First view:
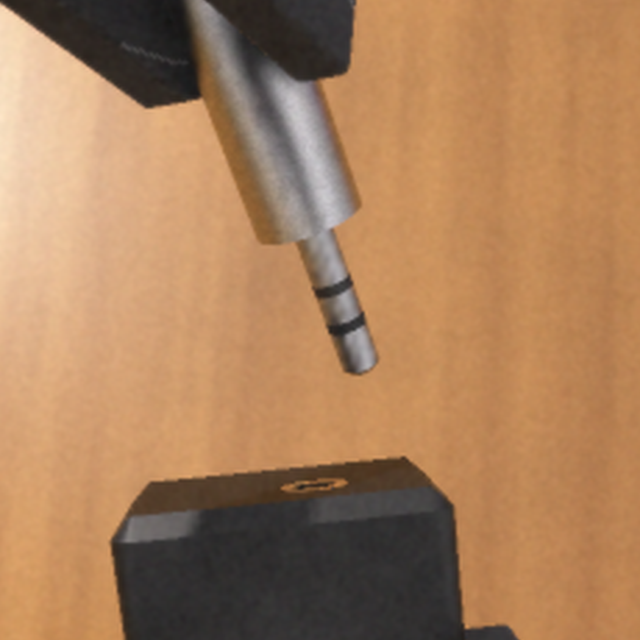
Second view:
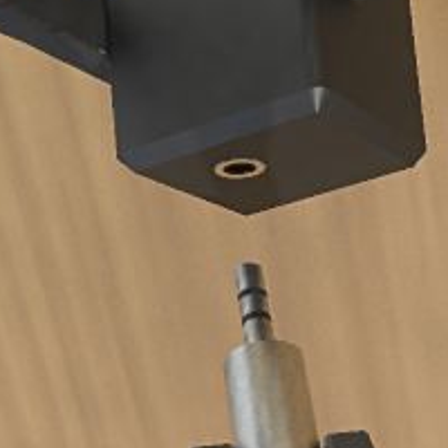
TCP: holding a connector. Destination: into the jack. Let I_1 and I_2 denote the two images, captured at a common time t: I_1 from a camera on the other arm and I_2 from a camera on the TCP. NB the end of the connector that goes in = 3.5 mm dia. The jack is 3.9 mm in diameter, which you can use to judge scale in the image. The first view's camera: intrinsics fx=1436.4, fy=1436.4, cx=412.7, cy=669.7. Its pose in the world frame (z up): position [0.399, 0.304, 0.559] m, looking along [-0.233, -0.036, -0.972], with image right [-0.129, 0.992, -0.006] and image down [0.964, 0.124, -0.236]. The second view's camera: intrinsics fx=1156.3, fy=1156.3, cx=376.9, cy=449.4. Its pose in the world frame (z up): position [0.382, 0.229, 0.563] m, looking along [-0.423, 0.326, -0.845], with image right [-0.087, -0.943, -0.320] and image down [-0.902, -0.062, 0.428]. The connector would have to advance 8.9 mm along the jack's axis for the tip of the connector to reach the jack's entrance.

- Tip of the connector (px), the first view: [363, 369]
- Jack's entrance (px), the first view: [313, 485]
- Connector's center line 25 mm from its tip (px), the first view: [262, 90]
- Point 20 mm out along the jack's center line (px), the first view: [288, 243]
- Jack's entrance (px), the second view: [239, 168]
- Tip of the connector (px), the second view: [247, 268]
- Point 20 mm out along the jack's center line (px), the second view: [256, 340]
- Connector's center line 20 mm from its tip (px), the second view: [270, 407]
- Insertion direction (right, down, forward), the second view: [-0.11, -0.99, 0.11]
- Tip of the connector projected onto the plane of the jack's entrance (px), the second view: [241, 197]
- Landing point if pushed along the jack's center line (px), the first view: [372, 467]
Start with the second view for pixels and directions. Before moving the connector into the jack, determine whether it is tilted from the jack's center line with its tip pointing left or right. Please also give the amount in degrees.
Left, 3.2°
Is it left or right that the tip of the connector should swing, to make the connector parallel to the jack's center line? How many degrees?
Right, 3.2°
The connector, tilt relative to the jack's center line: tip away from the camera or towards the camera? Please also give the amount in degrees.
Away, 22.5°
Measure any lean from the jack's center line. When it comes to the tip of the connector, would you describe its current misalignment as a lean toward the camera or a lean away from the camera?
Away
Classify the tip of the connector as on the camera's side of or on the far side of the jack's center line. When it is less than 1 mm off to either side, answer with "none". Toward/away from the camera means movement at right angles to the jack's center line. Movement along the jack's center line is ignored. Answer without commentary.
Far side
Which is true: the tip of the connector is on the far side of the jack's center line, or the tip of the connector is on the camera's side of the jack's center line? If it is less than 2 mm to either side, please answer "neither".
Far side
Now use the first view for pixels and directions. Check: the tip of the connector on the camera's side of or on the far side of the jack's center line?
Far side
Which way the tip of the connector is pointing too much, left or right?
It points too much to the right.
